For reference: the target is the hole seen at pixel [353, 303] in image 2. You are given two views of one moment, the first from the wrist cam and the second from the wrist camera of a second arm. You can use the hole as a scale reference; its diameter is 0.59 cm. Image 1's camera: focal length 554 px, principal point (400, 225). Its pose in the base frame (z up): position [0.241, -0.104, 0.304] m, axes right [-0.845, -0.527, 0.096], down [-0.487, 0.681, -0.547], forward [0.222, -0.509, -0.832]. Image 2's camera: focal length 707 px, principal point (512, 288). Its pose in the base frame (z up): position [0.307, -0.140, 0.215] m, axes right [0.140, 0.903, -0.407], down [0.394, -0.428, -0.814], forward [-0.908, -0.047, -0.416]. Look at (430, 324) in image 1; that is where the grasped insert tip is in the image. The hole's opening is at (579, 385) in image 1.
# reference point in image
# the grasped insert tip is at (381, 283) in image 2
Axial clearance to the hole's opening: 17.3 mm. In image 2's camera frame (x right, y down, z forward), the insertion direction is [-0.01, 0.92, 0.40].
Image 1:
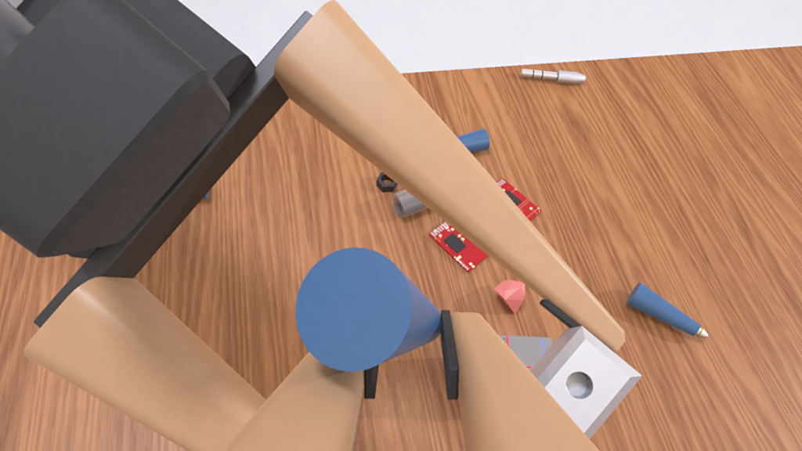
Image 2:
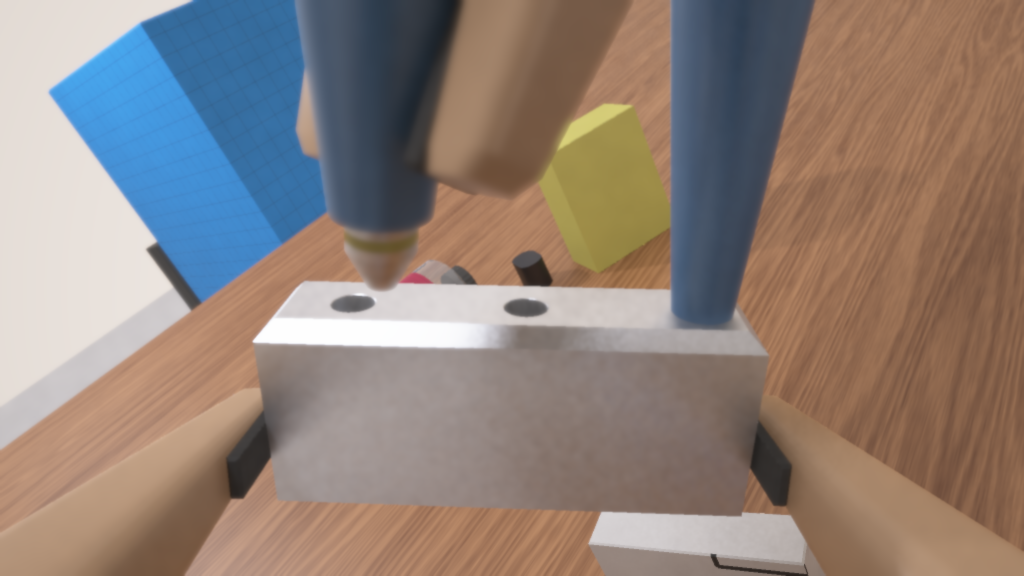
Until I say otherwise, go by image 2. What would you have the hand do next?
Tilt the grasped insert's rear end 3.1 degrees left and 6.9 degrees farther from the camera, pivoting on its leading end. Shift the grasped insert 3.0 mm left and 35.1 mm farther from the camera. Then guide it straight in.
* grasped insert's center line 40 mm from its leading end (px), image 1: (370, 312)
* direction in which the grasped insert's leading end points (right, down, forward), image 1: [0.26, 0.21, 0.94]
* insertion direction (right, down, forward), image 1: [0.13, 0.21, 0.97]
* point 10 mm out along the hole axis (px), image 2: (347, 233)
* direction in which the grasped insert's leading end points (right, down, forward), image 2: [-0.09, 0.87, 0.49]
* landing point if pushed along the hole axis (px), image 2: (394, 455)
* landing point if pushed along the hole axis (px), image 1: (435, 327)
